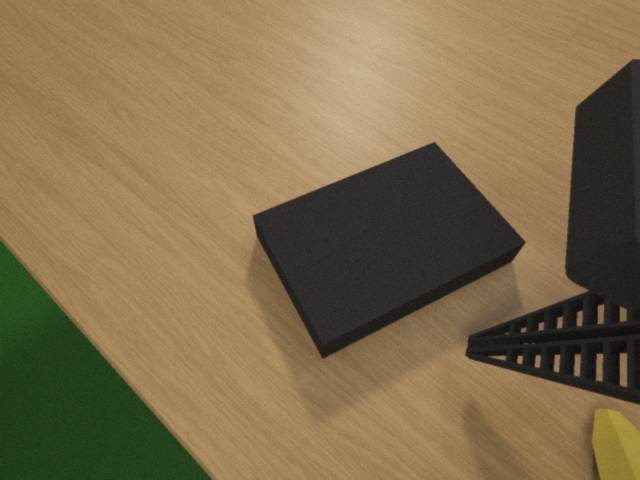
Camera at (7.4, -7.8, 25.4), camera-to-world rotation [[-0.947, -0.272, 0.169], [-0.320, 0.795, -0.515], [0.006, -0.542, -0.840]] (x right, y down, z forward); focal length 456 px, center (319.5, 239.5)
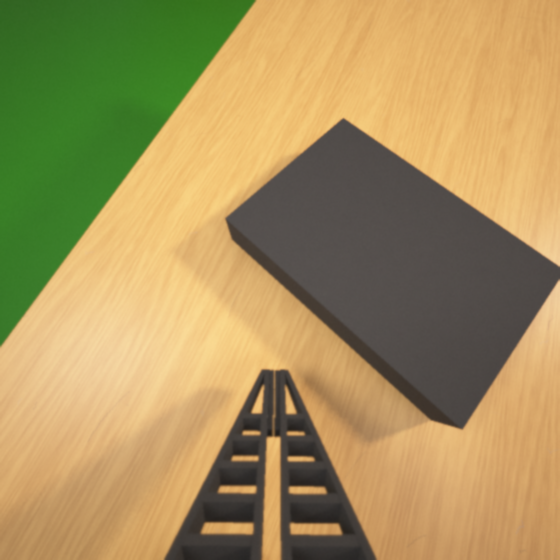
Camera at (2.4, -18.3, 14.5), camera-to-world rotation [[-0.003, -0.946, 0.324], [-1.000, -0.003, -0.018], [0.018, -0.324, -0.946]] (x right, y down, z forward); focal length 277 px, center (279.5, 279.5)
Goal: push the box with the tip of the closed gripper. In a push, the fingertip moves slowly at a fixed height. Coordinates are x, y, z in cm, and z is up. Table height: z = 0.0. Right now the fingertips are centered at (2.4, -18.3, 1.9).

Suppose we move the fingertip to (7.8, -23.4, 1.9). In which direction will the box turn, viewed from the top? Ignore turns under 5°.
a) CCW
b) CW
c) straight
c

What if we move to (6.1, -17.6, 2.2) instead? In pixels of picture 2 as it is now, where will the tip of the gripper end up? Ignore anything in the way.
(260, 290)
